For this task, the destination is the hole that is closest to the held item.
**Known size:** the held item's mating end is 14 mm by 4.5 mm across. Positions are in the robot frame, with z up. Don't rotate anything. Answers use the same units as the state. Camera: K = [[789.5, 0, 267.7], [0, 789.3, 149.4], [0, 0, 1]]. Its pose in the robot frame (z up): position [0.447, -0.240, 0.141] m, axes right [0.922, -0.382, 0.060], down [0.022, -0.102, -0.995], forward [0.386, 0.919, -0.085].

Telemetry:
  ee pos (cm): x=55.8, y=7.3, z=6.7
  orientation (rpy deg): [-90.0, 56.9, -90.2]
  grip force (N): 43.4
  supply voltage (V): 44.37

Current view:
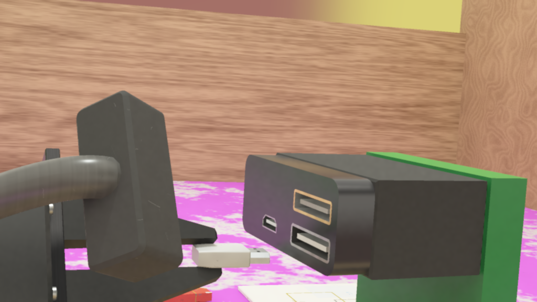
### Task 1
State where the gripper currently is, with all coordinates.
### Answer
x=55.8, y=7.3, z=6.7
